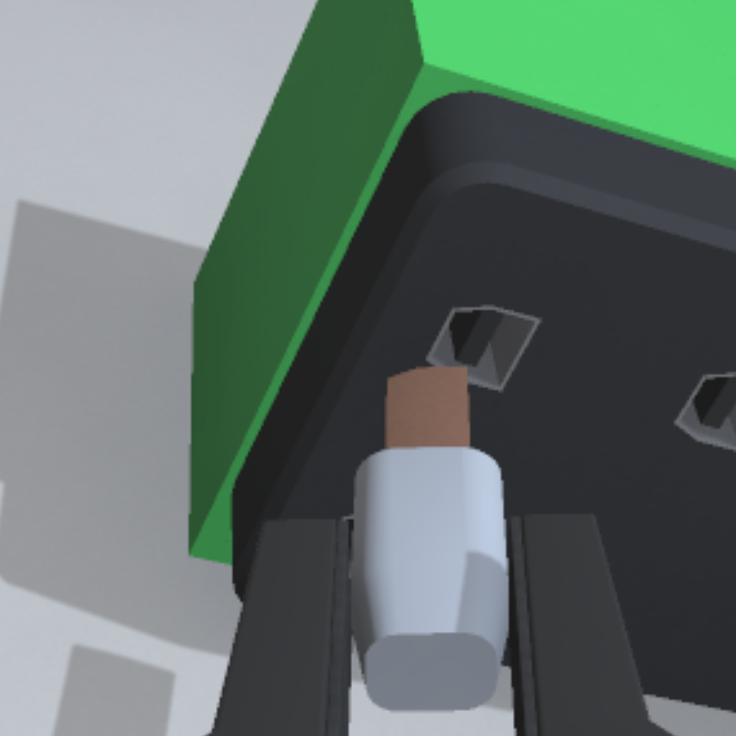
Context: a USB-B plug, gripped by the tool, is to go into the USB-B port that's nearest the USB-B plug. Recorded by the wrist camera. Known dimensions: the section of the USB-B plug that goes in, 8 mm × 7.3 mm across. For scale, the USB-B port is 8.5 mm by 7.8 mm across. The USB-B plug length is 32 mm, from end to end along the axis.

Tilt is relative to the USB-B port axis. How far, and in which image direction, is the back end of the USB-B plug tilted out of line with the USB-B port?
5° to the left

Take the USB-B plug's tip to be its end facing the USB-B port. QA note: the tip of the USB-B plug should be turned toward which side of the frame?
Left

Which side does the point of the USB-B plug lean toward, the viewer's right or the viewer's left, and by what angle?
The viewer's right, 5°

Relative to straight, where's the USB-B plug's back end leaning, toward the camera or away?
It's leaning toward the camera.

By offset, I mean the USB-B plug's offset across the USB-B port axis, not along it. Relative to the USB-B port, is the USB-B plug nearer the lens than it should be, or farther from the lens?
Farther

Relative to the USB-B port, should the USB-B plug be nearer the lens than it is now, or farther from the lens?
Nearer

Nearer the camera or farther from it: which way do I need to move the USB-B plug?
Nearer the camera.

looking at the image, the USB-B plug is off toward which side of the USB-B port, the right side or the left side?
the left side

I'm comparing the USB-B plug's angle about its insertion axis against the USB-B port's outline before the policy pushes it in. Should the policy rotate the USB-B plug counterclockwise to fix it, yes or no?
No.

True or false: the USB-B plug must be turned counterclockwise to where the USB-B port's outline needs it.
False

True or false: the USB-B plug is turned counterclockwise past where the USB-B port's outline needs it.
True
